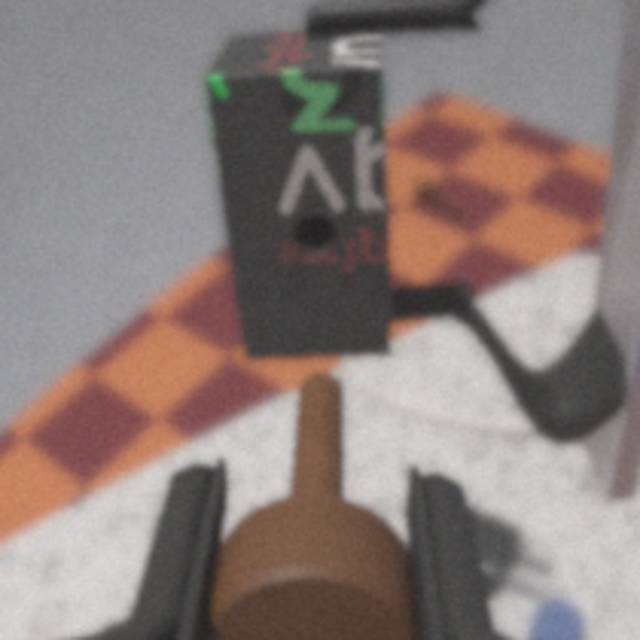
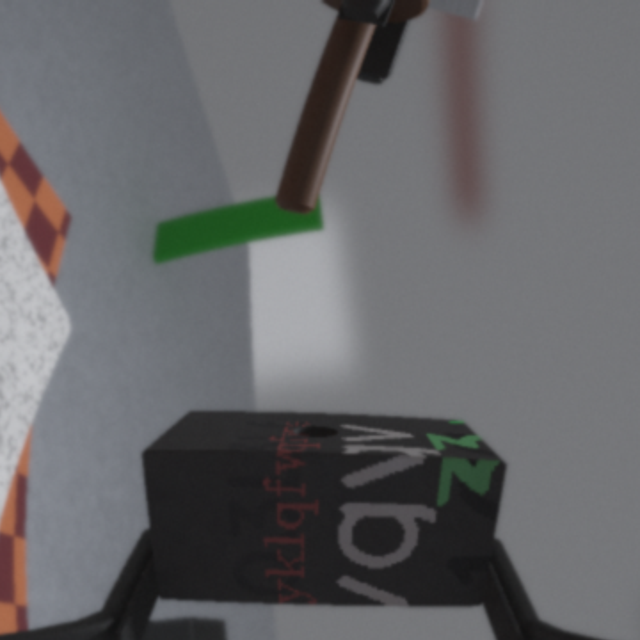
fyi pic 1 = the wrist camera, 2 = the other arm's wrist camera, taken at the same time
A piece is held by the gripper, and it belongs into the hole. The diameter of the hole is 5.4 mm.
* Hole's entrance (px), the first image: (314, 235)
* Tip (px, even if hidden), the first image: (321, 388)
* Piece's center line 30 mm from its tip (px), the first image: (313, 581)
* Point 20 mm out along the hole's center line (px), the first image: (301, 327)
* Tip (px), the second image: (292, 210)
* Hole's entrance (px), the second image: (316, 431)
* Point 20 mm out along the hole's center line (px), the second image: (324, 262)
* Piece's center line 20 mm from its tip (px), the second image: (343, 54)
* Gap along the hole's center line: 25.6 mm
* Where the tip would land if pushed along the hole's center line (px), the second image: (283, 435)
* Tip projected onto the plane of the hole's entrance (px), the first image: (334, 260)
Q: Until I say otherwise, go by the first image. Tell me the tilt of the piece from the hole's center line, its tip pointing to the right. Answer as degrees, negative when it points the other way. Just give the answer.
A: -0.9
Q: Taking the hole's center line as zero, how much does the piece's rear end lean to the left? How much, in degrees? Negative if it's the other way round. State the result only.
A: -0.9
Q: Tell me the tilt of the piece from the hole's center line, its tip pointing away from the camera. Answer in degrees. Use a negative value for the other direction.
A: +11.9
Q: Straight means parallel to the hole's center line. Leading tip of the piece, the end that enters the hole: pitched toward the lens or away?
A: Away
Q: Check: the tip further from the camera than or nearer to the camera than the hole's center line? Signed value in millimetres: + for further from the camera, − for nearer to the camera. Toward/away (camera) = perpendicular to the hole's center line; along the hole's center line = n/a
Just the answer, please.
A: +3.2
